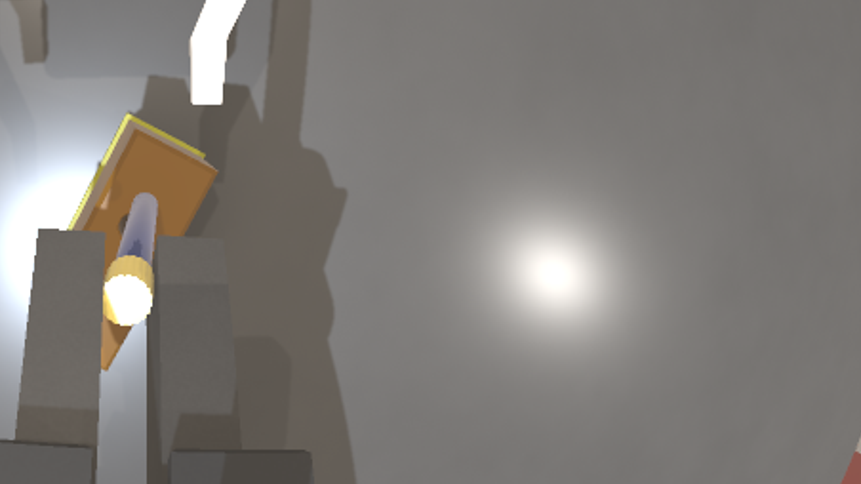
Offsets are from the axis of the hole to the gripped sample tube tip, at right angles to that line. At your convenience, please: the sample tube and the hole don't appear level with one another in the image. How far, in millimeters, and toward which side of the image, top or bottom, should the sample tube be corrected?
Toward the bottom, 10 mm

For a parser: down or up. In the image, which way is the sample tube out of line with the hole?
up

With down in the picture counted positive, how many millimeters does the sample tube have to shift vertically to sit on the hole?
10 mm

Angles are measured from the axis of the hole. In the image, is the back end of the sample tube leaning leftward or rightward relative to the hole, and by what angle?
Leftward, 6°

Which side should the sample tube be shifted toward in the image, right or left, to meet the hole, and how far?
Left, 3 mm
